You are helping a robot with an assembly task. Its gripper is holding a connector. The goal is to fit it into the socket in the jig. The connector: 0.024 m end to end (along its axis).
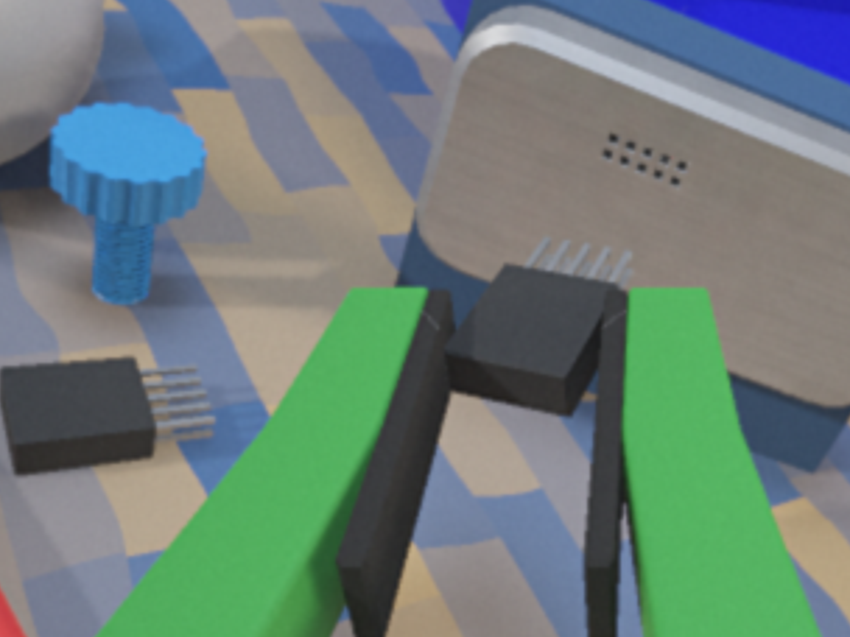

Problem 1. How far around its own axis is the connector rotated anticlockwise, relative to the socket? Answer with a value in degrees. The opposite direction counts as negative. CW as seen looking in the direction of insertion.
21
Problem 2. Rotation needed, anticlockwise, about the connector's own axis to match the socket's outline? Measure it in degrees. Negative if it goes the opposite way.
-21
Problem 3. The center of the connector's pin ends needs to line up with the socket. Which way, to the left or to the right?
Right
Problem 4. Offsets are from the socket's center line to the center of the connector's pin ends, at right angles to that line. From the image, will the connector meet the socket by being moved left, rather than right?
No
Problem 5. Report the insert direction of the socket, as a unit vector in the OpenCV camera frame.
[0.11, -0.59, 0.80]
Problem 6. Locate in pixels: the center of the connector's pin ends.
[588, 255]
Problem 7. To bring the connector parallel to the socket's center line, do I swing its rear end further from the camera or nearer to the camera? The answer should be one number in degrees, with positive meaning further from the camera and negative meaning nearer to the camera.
-7
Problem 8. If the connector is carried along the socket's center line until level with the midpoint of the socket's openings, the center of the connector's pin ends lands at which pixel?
[620, 156]
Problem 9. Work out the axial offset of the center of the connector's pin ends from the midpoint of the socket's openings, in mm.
26.2 mm
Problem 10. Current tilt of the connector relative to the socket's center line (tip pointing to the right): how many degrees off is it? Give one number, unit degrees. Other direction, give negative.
10
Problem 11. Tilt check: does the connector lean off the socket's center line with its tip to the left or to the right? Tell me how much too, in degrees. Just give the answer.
Right, 10°
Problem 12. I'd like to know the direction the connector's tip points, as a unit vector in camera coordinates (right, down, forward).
[0.31, -0.62, 0.72]
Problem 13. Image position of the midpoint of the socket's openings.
[644, 160]
